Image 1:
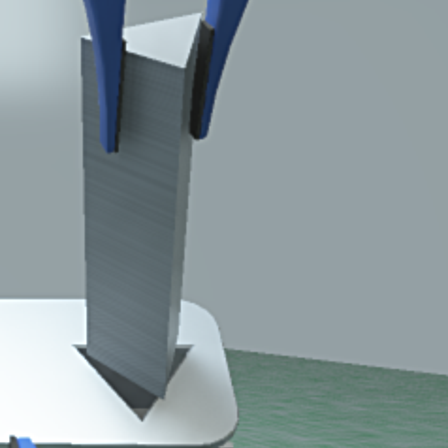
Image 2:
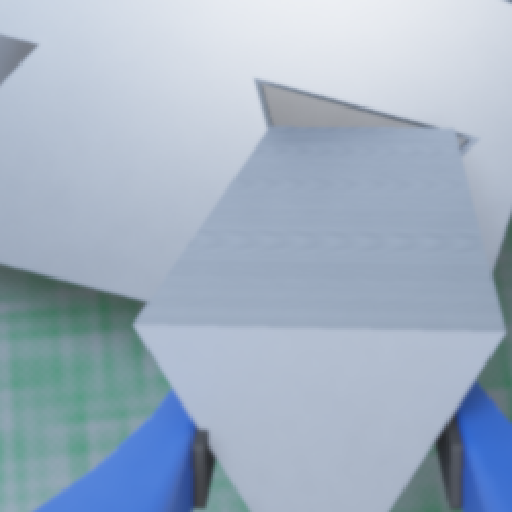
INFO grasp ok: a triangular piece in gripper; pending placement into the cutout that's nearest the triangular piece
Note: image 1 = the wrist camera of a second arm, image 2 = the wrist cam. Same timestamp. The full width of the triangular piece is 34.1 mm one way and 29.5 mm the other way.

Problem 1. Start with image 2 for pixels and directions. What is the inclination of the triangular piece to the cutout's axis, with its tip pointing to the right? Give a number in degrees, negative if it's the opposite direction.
3

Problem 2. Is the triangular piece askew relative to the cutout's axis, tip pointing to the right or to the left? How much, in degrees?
3° right

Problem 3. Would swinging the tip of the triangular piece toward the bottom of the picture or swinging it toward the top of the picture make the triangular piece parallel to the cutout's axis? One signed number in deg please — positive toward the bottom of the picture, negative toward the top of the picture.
-1

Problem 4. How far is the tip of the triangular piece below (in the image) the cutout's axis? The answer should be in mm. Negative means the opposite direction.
0.6

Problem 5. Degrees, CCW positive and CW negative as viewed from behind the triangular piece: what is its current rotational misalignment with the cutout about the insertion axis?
15°

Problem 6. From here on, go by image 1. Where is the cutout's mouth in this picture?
x=135, y=368

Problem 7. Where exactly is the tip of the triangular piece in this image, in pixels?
x=142, y=361

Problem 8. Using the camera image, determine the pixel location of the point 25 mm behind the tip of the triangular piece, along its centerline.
x=144, y=306

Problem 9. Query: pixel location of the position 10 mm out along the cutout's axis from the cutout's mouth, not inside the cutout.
x=137, y=347

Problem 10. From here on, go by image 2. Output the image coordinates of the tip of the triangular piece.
x=361, y=179

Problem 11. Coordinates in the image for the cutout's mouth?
x=349, y=172

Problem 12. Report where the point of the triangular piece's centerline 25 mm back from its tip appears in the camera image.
x=356, y=209

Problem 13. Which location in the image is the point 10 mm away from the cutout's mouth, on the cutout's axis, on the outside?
x=350, y=184

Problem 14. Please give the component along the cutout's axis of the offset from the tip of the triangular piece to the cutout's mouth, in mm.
3.3

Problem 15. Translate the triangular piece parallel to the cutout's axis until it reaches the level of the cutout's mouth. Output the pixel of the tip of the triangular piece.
x=360, y=175

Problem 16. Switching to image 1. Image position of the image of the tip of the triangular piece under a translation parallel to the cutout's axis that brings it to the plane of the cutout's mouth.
x=142, y=368
